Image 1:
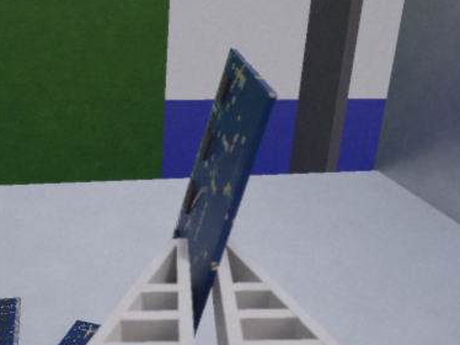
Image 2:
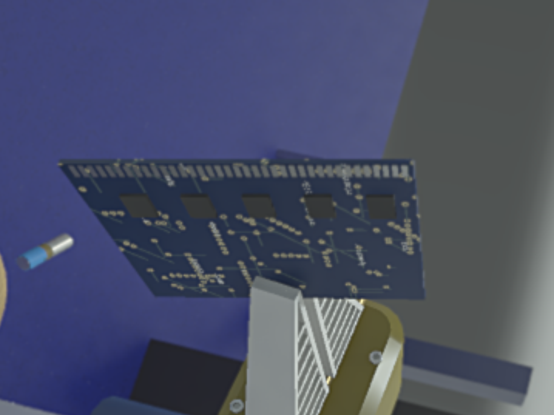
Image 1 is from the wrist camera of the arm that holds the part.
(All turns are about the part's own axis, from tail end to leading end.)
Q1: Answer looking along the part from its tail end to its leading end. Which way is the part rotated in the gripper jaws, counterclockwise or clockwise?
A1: Clockwise
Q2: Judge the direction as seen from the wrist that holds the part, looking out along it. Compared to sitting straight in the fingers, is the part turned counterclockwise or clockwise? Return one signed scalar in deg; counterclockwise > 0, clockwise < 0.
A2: -16
